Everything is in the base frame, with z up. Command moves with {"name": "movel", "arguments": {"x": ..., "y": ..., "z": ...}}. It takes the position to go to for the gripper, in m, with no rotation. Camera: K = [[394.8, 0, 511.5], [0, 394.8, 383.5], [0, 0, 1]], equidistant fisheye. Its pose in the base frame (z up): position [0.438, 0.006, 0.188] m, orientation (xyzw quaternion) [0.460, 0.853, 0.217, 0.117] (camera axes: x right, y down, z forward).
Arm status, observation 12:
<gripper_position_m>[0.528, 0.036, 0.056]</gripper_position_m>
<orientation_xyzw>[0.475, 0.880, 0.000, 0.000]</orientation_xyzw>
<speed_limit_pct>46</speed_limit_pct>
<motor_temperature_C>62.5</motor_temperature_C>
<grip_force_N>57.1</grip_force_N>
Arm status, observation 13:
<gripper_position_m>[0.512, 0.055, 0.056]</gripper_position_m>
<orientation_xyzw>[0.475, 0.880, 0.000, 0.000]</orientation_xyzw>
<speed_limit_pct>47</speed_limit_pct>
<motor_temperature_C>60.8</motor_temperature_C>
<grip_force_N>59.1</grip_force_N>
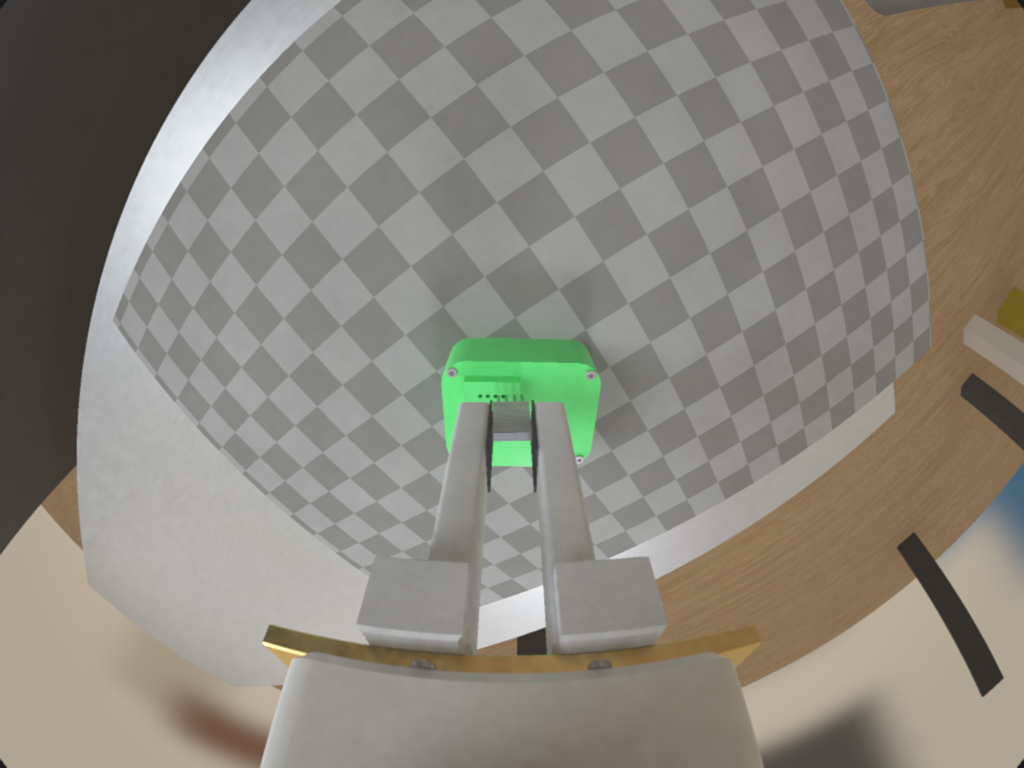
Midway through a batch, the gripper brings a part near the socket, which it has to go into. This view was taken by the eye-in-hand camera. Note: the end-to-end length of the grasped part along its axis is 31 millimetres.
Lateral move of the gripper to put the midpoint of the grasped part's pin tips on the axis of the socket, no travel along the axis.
{"name": "movel", "arguments": {"x": 0.518, "y": 0.049, "z": 0.056}}

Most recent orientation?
[0.475, 0.880, 0.000, 0.000]

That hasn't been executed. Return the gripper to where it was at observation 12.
{"name": "movel", "arguments": {"x": 0.528, "y": 0.036, "z": 0.056}}
